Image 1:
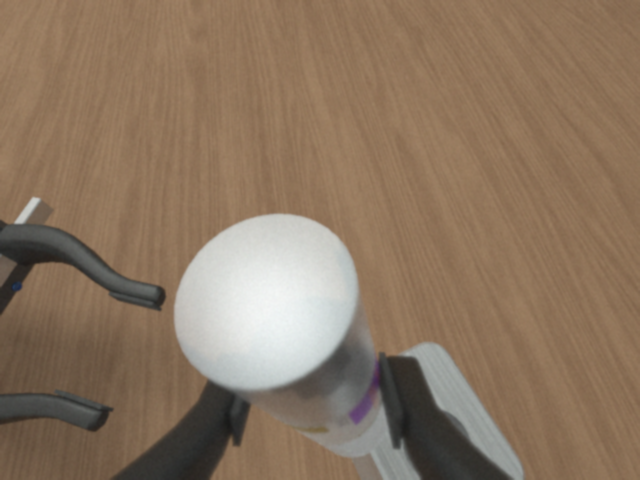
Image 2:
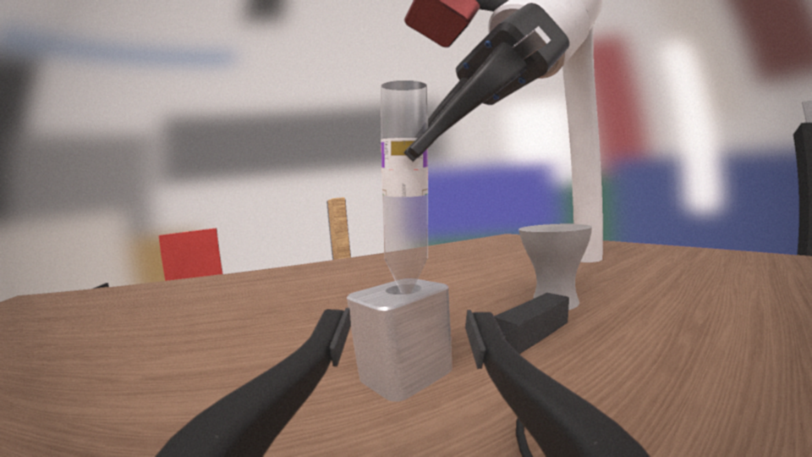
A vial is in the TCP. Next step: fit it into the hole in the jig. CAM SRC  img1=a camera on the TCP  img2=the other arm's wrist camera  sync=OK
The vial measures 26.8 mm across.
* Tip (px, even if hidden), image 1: [357, 424]
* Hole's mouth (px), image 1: [437, 444]
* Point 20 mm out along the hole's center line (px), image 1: [450, 437]
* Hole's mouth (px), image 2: [403, 289]
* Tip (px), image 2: [406, 292]
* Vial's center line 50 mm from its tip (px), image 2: [405, 216]
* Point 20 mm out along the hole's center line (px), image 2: [401, 263]
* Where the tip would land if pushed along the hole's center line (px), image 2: [407, 302]
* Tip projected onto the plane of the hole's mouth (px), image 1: [356, 427]
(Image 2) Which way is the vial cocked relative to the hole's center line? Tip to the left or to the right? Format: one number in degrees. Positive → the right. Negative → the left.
-4
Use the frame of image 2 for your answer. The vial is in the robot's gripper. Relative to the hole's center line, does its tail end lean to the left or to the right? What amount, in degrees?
Right, 4 degrees
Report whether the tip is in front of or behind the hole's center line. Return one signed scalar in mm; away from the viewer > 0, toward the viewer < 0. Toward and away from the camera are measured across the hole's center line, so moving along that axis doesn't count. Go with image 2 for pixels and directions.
-33
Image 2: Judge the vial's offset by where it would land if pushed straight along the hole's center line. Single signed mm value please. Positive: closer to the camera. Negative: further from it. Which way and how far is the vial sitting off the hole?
33
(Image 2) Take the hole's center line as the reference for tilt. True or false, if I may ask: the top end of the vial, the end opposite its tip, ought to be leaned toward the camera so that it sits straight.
False
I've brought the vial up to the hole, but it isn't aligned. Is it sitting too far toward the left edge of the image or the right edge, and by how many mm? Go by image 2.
The right edge, 2 mm
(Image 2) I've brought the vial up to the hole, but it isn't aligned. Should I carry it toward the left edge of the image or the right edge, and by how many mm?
The left edge, 2 mm
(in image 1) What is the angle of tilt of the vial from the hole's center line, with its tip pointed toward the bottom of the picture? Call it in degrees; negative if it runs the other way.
-1
